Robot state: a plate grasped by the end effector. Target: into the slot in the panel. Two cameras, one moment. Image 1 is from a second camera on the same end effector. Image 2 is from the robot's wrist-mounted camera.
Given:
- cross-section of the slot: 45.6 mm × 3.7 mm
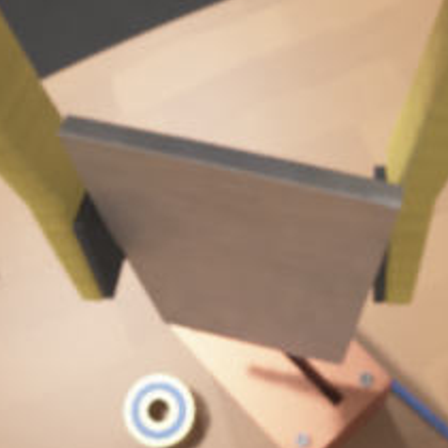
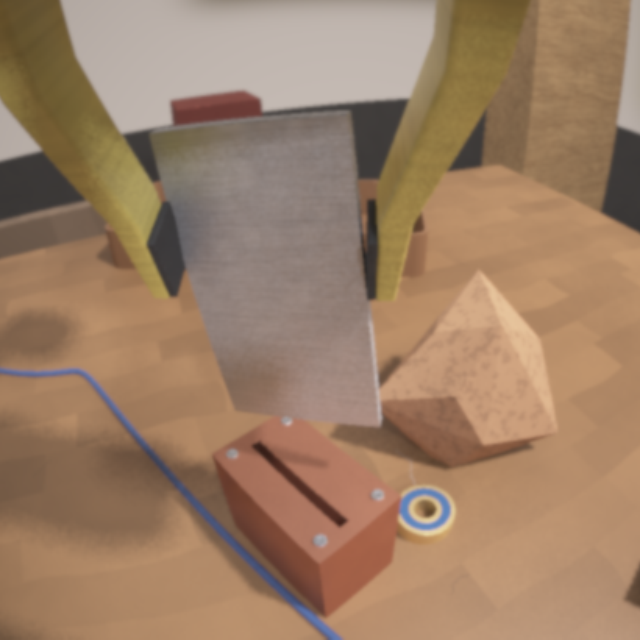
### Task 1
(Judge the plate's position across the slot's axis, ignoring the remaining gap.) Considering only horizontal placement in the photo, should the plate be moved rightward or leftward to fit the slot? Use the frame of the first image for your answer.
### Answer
It should be moved rightward.

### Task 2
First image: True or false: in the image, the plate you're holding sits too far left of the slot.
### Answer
True

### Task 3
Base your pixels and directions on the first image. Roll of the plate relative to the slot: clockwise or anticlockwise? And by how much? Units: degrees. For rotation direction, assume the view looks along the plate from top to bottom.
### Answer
33.6° anticlockwise

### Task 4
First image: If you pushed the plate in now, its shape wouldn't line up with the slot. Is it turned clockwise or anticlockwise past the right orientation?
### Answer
It's turned anticlockwise past it.

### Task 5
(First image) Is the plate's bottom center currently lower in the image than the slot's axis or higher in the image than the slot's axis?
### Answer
Lower

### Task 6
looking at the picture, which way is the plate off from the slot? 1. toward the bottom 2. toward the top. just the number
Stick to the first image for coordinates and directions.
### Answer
1

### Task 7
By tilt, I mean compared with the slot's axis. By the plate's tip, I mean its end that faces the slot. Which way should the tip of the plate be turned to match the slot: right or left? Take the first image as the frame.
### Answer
Right

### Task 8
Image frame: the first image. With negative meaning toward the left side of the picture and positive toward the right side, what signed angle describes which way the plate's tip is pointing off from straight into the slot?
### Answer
-5.8°

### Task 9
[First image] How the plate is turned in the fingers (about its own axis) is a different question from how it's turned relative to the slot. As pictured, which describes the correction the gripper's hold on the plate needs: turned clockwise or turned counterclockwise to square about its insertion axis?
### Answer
It needs to be turned counterclockwise.

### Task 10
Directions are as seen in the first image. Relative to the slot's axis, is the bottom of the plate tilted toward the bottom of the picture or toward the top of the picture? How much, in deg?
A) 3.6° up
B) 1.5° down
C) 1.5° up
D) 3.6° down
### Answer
B

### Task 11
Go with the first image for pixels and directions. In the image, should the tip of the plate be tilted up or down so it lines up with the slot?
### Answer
up
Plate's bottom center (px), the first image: [253, 339]
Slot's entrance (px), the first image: [284, 345]
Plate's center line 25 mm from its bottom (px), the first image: [247, 308]
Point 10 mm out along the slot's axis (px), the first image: [280, 337]
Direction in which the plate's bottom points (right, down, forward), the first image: [-0.09, 0.37, 0.92]
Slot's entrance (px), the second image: [295, 481]
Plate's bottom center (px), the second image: [305, 416]
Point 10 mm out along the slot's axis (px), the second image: [293, 463]
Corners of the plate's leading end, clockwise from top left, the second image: [238, 403], [381, 419], [379, 427], [235, 411]
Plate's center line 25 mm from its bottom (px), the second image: [290, 353]
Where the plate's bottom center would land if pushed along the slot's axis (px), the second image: [310, 470]
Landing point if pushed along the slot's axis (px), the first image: [267, 361]
